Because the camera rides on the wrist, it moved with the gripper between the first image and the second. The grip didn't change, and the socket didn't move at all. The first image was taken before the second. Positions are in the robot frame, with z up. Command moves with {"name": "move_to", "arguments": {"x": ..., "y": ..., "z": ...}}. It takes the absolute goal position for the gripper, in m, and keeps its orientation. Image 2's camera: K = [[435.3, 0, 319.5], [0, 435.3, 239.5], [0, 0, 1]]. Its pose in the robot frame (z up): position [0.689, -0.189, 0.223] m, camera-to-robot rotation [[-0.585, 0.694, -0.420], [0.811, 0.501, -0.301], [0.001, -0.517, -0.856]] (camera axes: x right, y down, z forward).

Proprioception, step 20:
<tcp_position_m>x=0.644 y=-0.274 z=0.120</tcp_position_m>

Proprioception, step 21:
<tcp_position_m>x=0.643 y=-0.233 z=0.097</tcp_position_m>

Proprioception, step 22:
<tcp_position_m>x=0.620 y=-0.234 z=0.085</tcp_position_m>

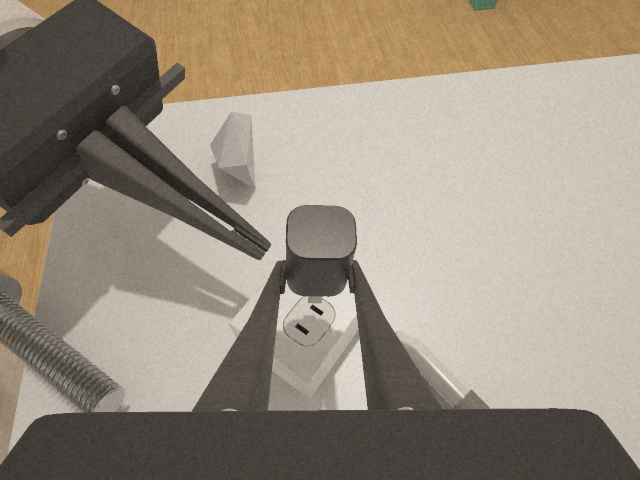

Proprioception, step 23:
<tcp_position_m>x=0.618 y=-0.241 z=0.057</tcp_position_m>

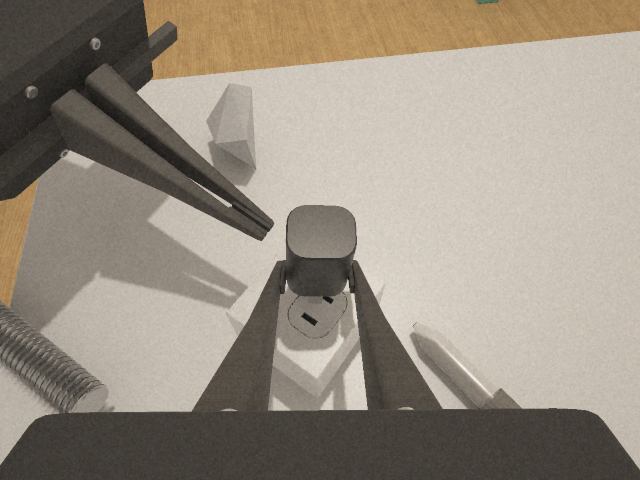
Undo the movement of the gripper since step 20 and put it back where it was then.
{"name": "move_to", "arguments": {"x": 0.644, "y": -0.274, "z": 0.120}}

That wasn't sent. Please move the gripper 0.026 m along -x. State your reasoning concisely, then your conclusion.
Now at x=0.618 y=-0.241 z=0.057
Move by x=-0.026 y=0.000 z=0.000
x: 0.618 - 0.026 = 0.592
y: -0.241 + 0.000 = -0.241
z: 0.057 + 0.000 = 0.057
Final answer: {"name": "move_to", "arguments": {"x": 0.592, "y": -0.241, "z": 0.057}}
